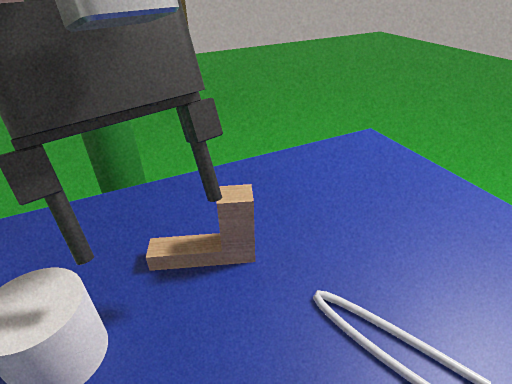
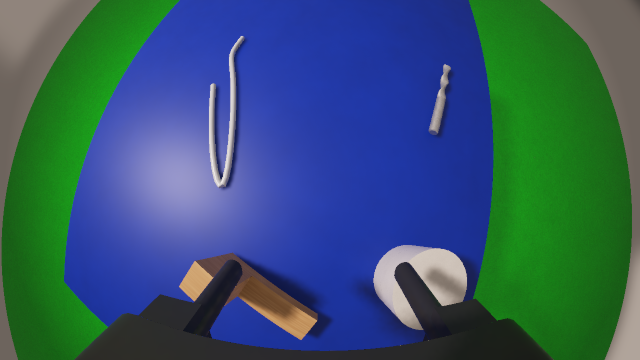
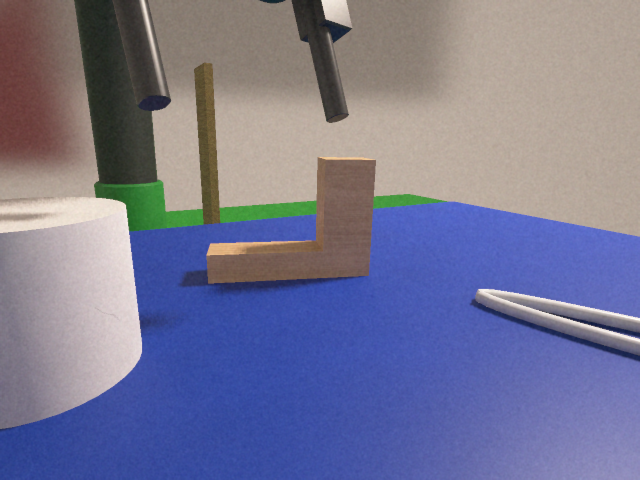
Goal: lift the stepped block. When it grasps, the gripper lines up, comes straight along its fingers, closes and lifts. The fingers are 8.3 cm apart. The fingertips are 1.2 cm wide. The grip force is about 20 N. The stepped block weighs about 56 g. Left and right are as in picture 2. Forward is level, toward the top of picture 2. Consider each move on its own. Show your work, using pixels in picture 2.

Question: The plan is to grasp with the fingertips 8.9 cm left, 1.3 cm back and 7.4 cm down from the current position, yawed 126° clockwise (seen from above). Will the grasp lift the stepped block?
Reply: Open fingertips: (197, 297) and (245, 232)
Their height above the table: 2.3 cm
Way in: clear.
The fingers overlap it by 2.7 cm from their tips.
Width at the pads: 2.5 cm
Once gripped, the pads press on it head-on.
Weight: about 56 g
Center of mass: (243, 290)
The pads can hold that.
Answer: Yes

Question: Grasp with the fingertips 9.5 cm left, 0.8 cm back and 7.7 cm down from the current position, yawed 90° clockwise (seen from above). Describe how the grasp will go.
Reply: Open fingertips: (215, 303) and (216, 216)
Their height above the table: 1.9 cm
Way in: clear.
The fingers overlap it by 2.9 cm from their tips.
They only catch its edge, so the first finger pushes it aside.
Answer: A finger catches its edge, and pushes it aside.

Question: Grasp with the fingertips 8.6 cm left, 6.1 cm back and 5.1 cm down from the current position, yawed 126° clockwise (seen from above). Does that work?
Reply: Open fingertips: (194, 351) and (240, 292)
Their height above the table: 4.5 cm
Way in: a finger hits the stepped block at (212, 281).
Answer: No

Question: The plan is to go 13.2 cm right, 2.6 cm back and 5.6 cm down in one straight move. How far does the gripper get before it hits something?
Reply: Path of the gripper's tip: (318, 274) to (466, 277)
Height above the table: 9.7 cm to 4.0 cm
After 10.6 cm, a finger hits the plastic cylinder at (393, 291).
Answer: About 10.6 cm

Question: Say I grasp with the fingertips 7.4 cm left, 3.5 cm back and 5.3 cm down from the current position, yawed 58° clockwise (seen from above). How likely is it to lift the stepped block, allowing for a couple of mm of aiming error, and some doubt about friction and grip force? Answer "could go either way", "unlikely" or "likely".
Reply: Open fingertips: (202, 253) and (253, 339)
Their height above the table: 4.3 cm
Way in: clear.
The fingers overlap it by 3.4 cm from their tips.
Width at the pads: 3.5 cm
Once gripped, the pads press on it about 10° from head-on.
Weight: about 56 g
Center of mass: (243, 290)
The pads can hold that.
Answer: likely
